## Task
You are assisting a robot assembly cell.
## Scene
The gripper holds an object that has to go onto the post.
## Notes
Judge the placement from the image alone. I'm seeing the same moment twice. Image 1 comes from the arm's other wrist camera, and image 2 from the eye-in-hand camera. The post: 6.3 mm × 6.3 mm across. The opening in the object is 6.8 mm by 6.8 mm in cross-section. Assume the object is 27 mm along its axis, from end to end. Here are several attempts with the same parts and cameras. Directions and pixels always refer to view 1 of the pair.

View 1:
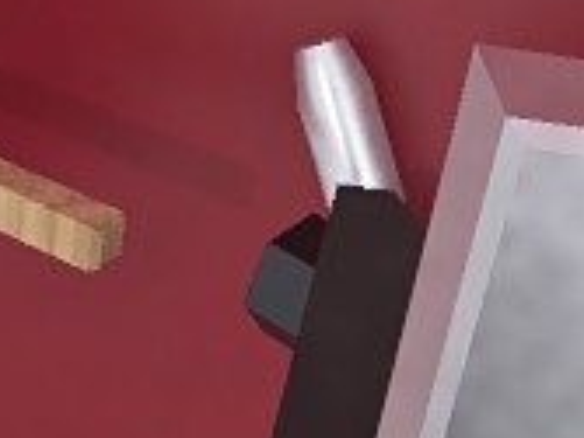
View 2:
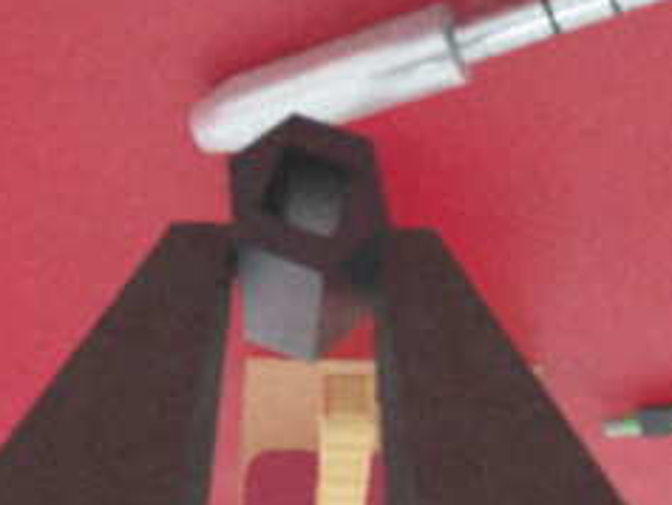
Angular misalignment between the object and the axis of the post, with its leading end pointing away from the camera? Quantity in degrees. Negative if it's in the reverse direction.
9
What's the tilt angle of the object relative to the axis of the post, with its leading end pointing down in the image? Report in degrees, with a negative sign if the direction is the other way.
-7

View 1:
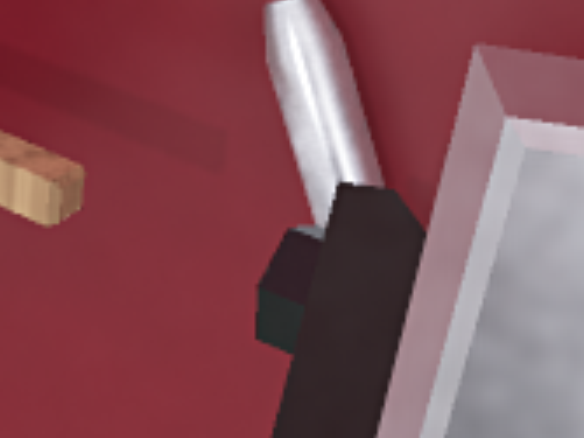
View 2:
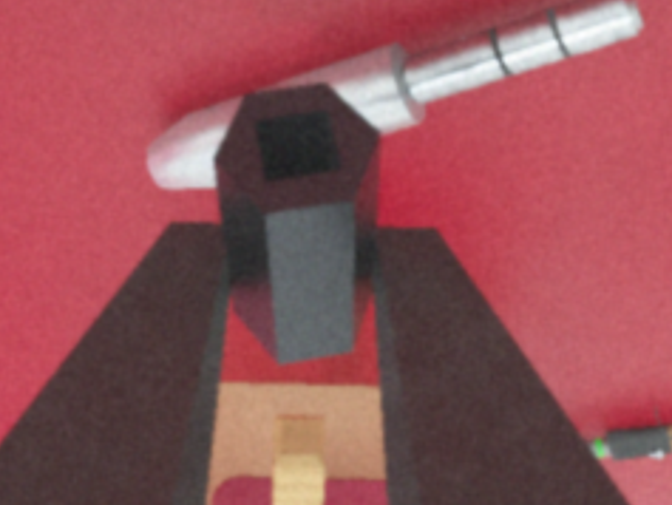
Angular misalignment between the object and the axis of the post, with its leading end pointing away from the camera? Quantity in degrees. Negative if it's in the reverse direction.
1
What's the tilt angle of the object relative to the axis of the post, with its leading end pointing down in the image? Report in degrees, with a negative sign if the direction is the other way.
2

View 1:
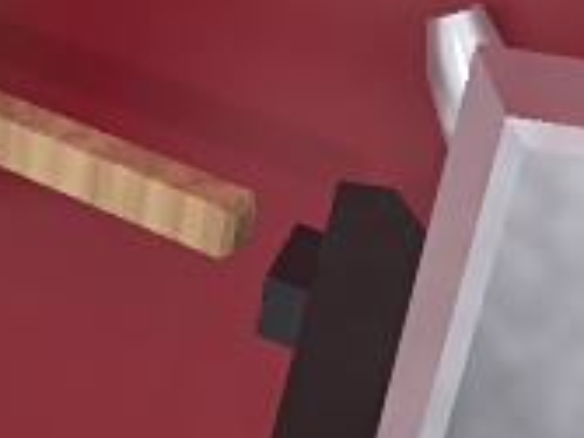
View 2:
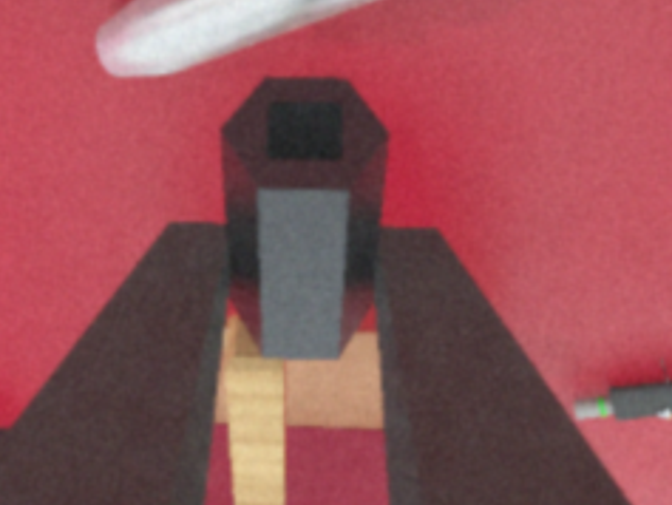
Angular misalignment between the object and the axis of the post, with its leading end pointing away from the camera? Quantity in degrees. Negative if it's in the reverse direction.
-2
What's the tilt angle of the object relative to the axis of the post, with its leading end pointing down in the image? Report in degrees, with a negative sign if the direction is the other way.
2
